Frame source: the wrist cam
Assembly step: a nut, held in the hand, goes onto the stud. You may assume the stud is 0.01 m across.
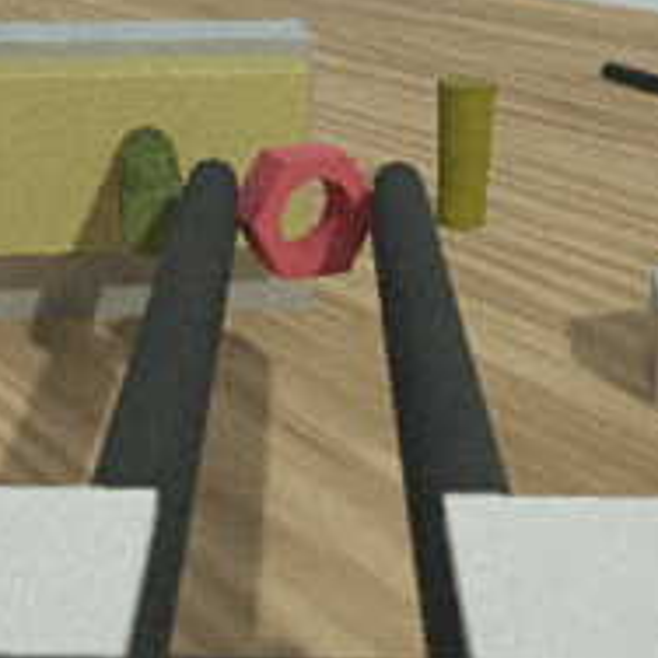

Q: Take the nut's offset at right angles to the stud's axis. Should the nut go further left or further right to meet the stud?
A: left

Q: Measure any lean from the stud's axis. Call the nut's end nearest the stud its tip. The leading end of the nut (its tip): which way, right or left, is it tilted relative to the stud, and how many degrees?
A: Left, 17.6°
